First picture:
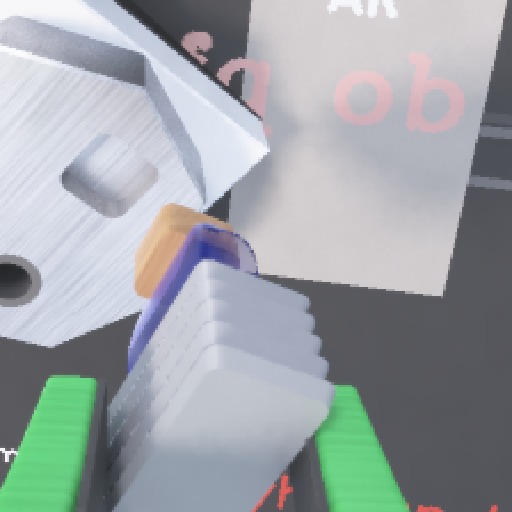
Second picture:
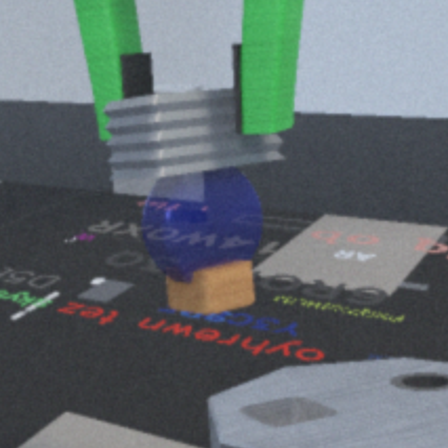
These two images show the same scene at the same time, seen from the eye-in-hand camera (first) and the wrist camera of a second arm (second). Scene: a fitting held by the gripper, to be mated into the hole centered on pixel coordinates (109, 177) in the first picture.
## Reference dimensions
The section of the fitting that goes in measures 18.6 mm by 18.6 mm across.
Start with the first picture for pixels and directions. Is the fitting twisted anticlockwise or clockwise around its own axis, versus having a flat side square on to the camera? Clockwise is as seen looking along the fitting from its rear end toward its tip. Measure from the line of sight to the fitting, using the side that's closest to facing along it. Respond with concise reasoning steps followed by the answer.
Across its tip, its midline runs from (149, 229) to (218, 255)
Square to the camera, that would run from (145, 245) to (223, 239)
So it's rolled about 30° clockwise
So: Clockwise
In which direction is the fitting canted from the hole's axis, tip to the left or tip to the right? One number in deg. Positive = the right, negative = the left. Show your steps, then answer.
Tip at (184, 242)
50 mm back along its center line: (198, 429)
If it were straight, that would be at (198, 429)
The difference has a component of 0.0 px to the left
At about 6.11 px/mm, that's 0.0 / 6.11 = 0.0 mm
Its rear end leans asin(0.0 / 50) = 0° that way
So: 0
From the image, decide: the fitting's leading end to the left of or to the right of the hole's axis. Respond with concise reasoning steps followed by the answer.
Tip at (184, 242), hole at (109, 177)
Gap along the axis ≈ 29.3 mm
Pushed straight in, it lands at (179, 175)
Its miss has a component of 69.5 px to the right
Scale that way ≈ 3.76 px/mm
Offset = 69.5 / 3.76 = 18.5 mm
So: Right
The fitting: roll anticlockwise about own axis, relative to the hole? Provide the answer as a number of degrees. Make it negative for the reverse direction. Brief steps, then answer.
Across its tip, its midline runs from (149, 229) to (218, 255)
Matched to the hole, that would run from (155, 221) to (212, 262)
So it's rolled about 15° anticlockwise
So: 15
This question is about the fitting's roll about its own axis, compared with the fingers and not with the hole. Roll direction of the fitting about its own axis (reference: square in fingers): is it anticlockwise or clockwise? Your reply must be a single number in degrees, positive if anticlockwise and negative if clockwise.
-26
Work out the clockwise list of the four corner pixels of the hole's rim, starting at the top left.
(104, 127), (166, 173), (115, 224), (53, 181)
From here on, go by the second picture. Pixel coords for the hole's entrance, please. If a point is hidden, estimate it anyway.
(286, 411)
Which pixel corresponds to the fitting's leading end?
(211, 305)
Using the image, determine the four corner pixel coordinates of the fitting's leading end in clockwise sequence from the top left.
(166, 308), (212, 297), (257, 302), (210, 314)
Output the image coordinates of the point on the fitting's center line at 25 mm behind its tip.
(202, 217)
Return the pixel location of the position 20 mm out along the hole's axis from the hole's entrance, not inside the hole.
(280, 339)
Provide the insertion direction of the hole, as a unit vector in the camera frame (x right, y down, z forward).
[0.11, 0.99, 0.08]
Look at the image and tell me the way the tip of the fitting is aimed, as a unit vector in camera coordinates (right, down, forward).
[0.11, 0.99, 0.08]
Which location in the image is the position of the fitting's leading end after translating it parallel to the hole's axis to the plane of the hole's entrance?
(221, 407)
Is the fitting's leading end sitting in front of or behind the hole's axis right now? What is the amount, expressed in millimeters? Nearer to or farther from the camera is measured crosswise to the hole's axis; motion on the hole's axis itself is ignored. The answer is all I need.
5.9 mm behind
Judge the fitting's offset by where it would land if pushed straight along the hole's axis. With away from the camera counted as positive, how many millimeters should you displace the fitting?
-5.9 mm
